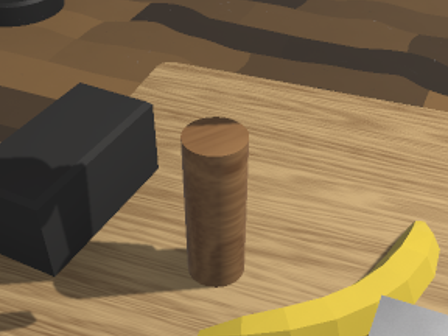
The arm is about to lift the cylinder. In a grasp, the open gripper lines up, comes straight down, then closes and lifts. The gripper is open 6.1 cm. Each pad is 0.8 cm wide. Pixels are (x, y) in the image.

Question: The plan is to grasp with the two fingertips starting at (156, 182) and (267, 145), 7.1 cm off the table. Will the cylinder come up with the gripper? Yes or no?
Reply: Yes
